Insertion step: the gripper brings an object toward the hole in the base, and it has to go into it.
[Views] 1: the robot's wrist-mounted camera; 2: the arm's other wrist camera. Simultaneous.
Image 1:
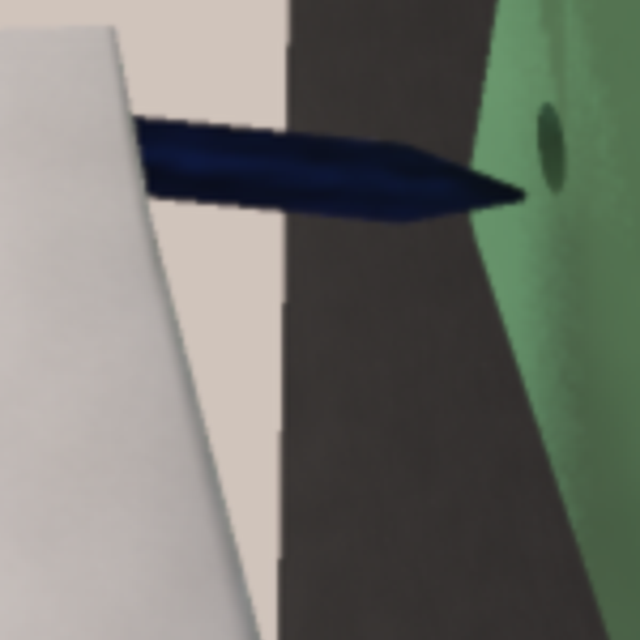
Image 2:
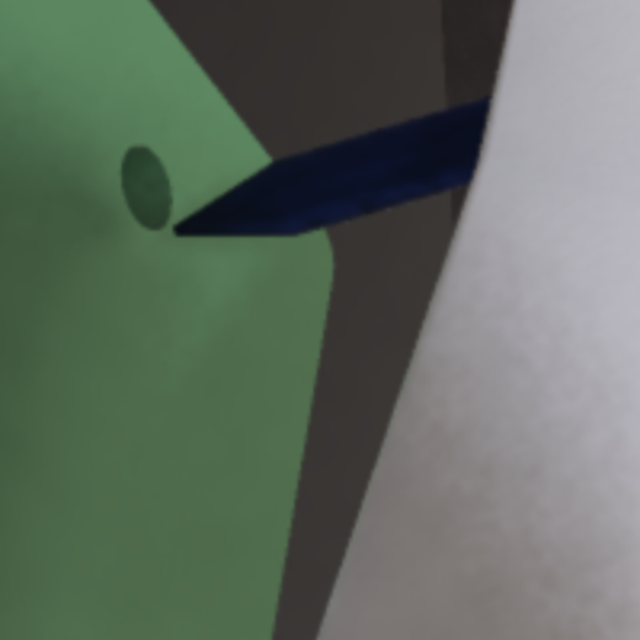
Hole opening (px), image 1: (551, 147)
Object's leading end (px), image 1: (524, 195)
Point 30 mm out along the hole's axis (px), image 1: (115, 163)
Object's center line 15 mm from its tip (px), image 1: (298, 172)
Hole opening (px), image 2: (147, 187)
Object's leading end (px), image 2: (175, 230)
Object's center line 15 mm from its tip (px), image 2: (382, 169)
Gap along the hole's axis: 3.1 mm
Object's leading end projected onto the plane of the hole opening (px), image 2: (135, 241)
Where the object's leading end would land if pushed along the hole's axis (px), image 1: (571, 194)

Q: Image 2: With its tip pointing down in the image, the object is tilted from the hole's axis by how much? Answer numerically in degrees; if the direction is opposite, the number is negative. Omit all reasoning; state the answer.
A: 1

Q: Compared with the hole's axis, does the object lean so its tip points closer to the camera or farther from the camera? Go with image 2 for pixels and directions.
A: Closer

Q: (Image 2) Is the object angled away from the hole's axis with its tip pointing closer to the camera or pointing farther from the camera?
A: Closer

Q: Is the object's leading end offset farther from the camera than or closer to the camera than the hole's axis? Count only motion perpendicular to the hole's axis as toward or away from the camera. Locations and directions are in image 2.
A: Closer

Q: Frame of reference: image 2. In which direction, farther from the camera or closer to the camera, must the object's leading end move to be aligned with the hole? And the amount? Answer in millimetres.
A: 3.1 mm farther
